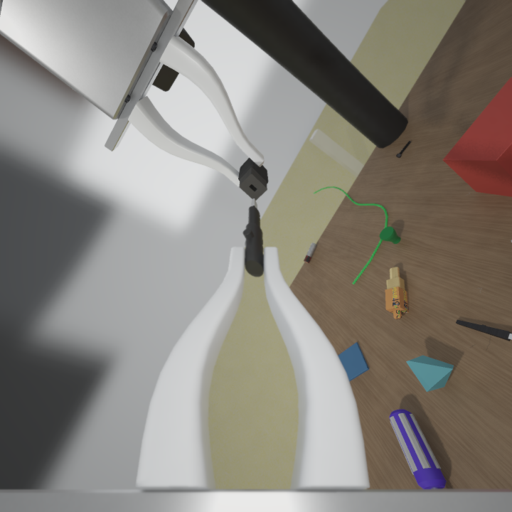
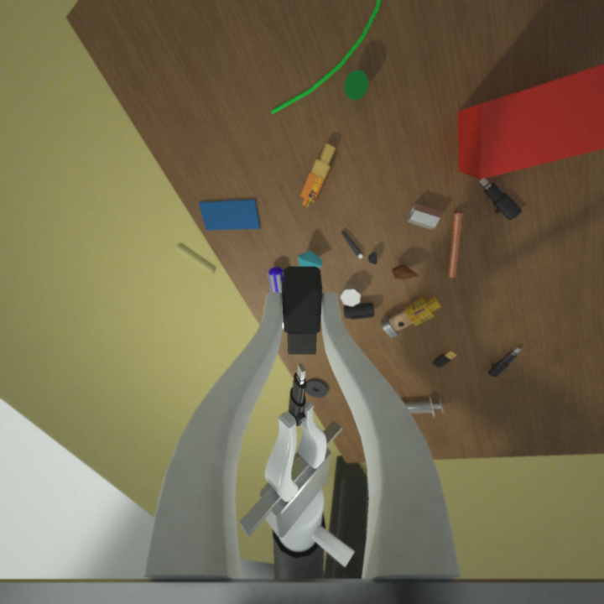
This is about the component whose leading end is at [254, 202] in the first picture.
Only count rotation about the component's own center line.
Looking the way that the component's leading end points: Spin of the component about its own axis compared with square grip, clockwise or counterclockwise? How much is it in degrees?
22° counterclockwise
